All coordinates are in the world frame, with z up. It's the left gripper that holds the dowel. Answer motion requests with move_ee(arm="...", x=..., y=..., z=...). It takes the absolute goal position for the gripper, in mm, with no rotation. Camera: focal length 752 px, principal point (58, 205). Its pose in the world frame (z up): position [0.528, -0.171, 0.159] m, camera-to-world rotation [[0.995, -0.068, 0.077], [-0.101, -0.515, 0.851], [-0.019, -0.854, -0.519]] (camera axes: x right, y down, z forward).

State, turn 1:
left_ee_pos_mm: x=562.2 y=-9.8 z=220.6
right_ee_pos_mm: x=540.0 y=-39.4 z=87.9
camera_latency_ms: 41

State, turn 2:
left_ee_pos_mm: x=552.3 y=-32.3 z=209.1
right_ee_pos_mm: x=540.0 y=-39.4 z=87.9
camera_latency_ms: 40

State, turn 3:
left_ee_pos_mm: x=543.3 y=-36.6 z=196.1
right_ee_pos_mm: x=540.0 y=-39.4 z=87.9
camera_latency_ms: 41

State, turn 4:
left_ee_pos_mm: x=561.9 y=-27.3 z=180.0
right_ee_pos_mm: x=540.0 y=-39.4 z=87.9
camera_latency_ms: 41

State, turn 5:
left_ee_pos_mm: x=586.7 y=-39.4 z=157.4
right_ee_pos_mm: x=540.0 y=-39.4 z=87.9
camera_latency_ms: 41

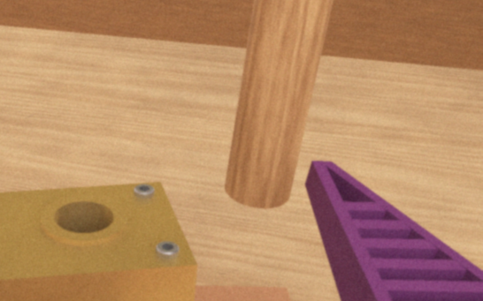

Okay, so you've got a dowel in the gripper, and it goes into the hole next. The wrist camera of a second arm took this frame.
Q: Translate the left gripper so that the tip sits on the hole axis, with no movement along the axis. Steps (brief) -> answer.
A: Now at x=586.7 y=-39.4 z=157.4
Move by x=-36.1 y=14.7 z=0.0
x: 586.7 - 36.1 = 550.6
y: -39.4 + 14.7 = -24.7
z: 157.4 + 0.0 = 157.4
Answer: move_ee(arm="left", x=550.6, y=-24.7, z=157.4)
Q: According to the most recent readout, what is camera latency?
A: 41 ms
